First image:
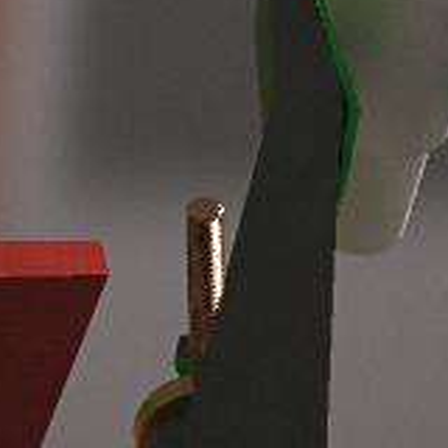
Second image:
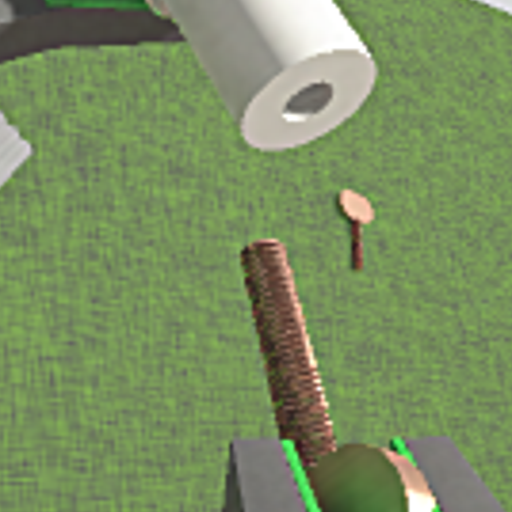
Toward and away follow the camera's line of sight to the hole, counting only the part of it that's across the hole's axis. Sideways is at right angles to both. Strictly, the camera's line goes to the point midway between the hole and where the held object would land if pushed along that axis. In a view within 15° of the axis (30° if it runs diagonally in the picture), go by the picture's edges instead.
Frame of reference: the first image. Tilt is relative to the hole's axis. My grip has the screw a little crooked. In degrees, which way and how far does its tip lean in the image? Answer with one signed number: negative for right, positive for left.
9°

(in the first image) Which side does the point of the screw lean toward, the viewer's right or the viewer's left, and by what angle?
The viewer's left, 9°

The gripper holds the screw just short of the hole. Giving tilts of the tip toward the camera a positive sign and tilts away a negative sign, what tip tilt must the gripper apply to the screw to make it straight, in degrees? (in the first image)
+17°

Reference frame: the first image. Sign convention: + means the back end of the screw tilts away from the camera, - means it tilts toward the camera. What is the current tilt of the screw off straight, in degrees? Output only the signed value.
-17

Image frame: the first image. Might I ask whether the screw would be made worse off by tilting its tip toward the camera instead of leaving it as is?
No

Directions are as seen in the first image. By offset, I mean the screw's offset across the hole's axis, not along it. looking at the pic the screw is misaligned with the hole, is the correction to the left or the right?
to the right
